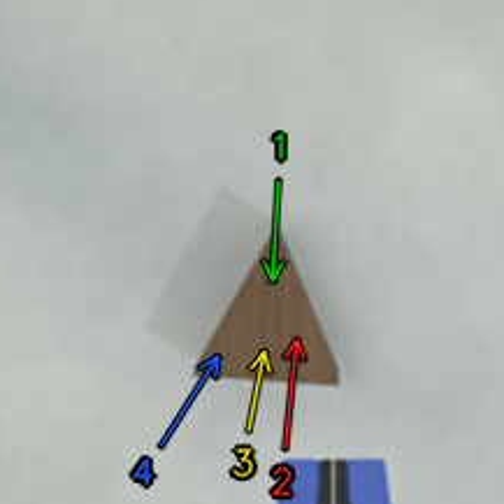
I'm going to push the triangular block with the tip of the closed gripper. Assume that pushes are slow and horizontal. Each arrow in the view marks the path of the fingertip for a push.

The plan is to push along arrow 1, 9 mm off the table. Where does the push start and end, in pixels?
From (278, 180) to (272, 280)

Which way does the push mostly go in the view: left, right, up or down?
down

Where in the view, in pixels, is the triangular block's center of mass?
(270, 326)

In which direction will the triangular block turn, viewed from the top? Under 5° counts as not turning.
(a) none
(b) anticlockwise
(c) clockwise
a
